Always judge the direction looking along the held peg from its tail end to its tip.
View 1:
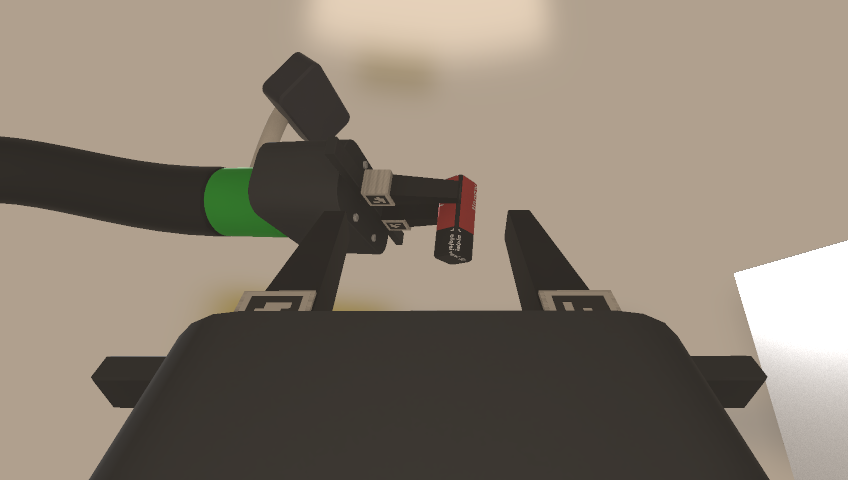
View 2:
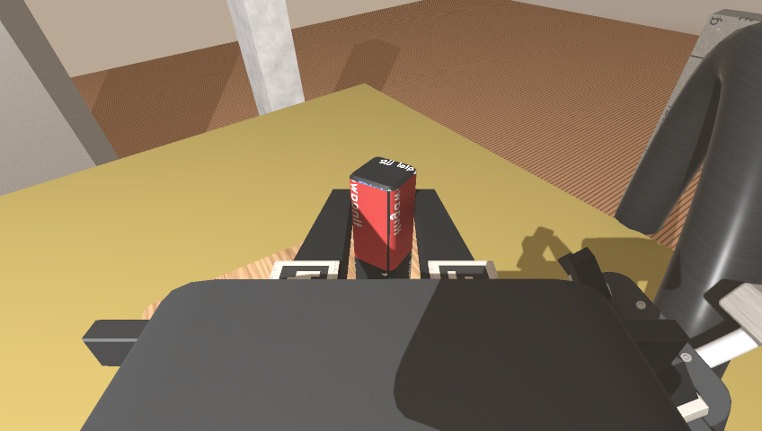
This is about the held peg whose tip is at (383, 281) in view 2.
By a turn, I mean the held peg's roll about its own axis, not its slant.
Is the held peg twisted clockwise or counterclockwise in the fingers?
clockwise
